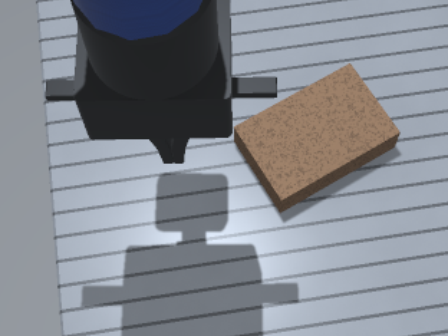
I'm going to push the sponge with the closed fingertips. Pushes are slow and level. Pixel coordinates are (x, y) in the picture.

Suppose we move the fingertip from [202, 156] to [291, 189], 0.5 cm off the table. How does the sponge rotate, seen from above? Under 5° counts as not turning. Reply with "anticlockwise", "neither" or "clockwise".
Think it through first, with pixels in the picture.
In the picture, it goes mostly right.
The center of mass is at [315, 137]. Projected to the push's height, it's at [314, 142].
The push's line passes below the center of mass.
Pushing right, below the center of mass, turns it counterclockwise.
Answer: anticlockwise
